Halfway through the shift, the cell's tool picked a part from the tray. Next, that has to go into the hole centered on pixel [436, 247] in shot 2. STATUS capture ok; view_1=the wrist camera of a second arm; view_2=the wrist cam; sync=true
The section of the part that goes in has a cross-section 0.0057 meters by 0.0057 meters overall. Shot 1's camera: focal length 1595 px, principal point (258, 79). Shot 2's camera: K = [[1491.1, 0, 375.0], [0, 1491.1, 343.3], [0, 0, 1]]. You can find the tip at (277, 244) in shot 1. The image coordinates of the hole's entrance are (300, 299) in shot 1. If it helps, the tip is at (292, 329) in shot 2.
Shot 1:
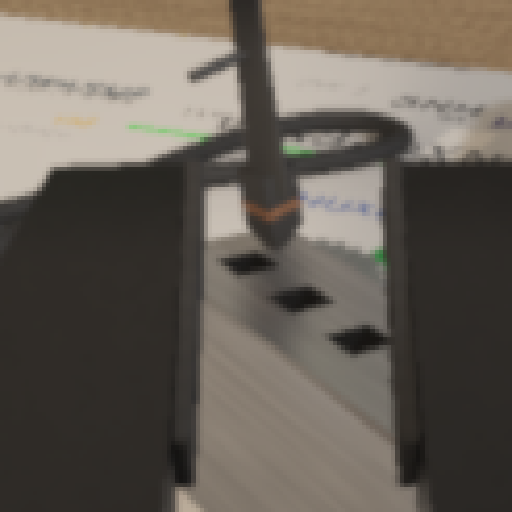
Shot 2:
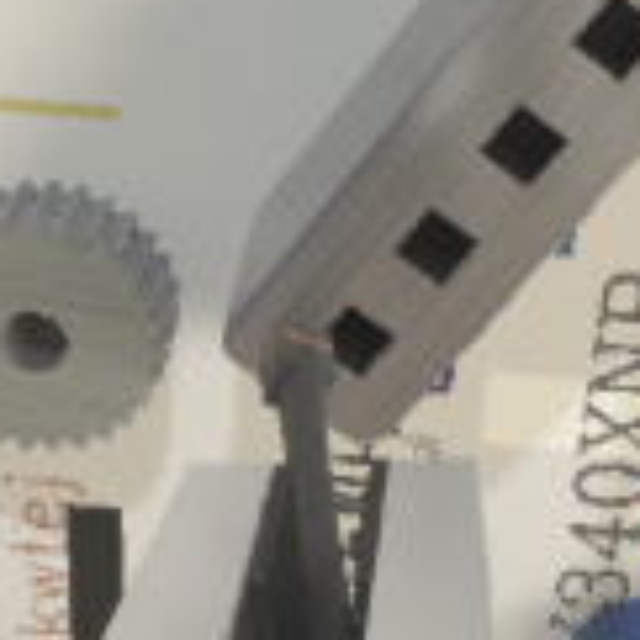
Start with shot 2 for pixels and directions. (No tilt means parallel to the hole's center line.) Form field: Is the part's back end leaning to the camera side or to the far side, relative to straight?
The back end leans 2° to the far side.
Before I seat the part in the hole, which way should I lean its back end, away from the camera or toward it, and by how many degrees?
Toward the camera, by 2 degrees.
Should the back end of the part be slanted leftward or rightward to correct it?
It should be slanted leftward.
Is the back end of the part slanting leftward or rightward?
It slants rightward.
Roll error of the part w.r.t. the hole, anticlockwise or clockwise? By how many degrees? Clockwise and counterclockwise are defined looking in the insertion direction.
11° anticlockwise
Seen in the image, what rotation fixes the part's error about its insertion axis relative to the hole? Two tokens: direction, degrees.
clockwise 11
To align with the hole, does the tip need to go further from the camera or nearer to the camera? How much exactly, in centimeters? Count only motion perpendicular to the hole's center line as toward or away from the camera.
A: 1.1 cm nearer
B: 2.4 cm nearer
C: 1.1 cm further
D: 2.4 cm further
A
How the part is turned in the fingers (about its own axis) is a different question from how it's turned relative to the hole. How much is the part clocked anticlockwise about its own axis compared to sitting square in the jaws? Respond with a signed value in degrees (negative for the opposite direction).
-31
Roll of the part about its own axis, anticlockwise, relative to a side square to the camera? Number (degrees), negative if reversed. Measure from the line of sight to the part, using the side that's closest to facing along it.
-31
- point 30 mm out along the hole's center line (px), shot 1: (297, 76)
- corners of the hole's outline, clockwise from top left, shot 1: (266, 296), (309, 285), (335, 302), (291, 314)
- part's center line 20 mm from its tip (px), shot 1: (259, 114)
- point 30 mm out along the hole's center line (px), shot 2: (437, 390)
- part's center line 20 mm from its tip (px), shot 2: (305, 434)
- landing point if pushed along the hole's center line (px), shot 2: (292, 328)
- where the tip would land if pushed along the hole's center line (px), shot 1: (277, 247)
